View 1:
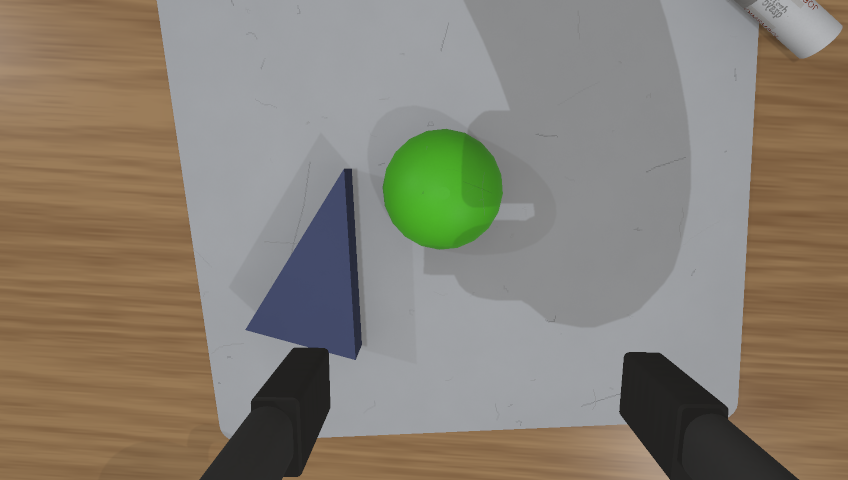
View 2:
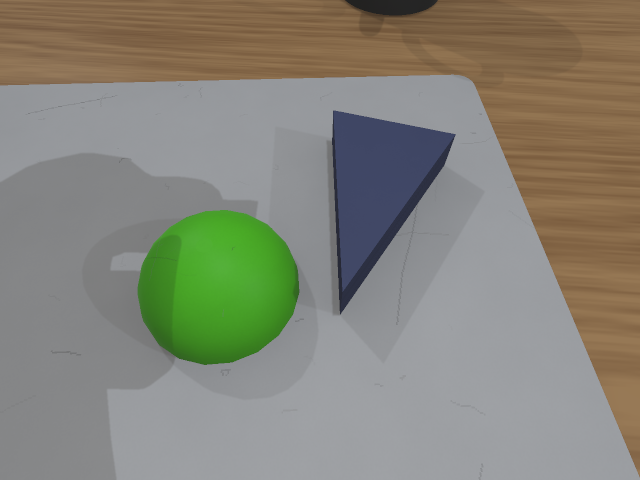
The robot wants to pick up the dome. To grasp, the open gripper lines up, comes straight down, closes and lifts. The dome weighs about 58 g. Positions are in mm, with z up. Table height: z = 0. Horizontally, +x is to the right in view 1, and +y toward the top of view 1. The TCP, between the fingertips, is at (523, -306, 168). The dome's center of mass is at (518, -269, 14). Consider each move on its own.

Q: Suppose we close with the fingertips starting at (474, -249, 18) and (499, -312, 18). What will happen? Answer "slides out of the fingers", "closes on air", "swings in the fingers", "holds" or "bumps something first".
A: slides out of the fingers

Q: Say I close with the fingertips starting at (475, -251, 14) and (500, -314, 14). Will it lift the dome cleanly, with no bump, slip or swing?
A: No

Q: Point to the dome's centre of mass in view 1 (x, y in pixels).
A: (442, 191)

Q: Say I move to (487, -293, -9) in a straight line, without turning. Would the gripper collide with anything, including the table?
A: Yes
